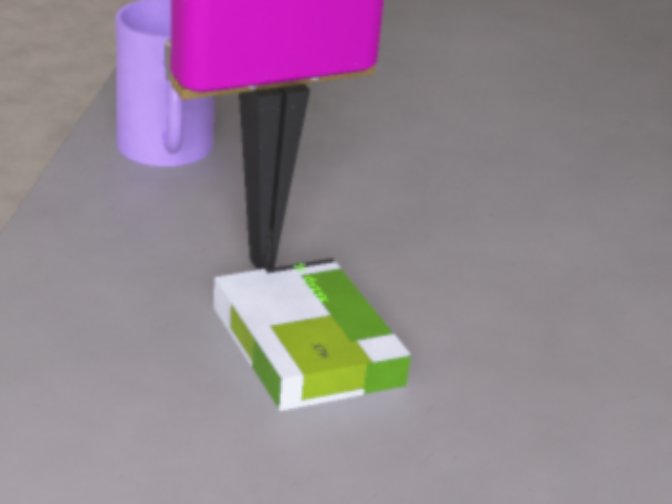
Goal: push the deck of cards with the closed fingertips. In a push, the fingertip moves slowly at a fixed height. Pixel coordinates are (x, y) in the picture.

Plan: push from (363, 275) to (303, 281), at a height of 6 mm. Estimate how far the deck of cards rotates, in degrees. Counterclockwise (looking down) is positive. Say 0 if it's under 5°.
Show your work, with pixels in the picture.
In the picture, it goes mostly left.
The center of mass is at (307, 330). Projected to the push's height, it's at (306, 336).
The push's line passes above the center of mass.
Pushing left, above the center of mass, turns it counterclockwise.
Answer: 15
